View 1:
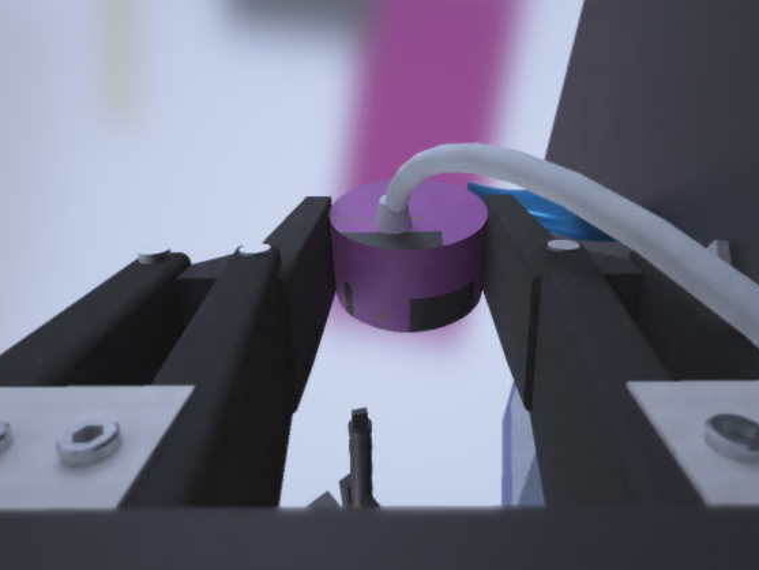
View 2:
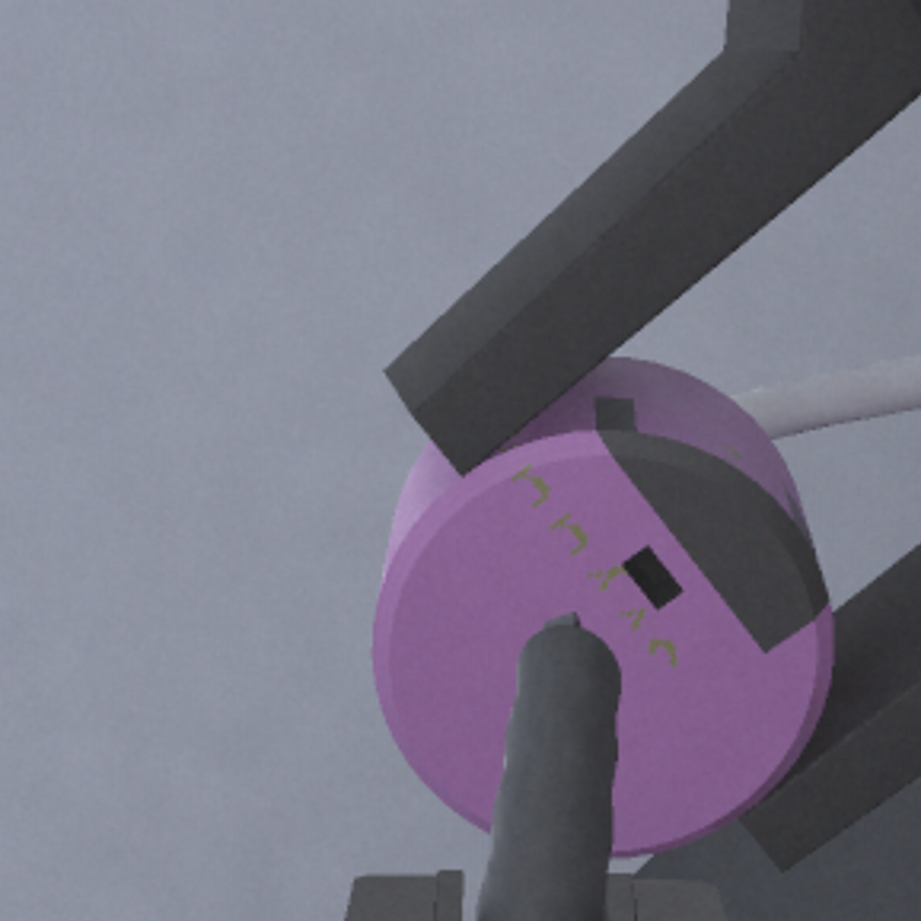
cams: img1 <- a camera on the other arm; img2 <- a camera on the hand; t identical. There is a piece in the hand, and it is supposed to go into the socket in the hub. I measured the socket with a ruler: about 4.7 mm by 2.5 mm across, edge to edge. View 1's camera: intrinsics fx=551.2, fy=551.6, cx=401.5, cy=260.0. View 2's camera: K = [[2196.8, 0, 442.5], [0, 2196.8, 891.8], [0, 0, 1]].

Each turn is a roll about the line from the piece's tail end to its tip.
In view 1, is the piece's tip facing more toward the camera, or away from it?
toward
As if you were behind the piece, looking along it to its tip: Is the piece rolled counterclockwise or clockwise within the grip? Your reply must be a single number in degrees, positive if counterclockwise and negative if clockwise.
23.0
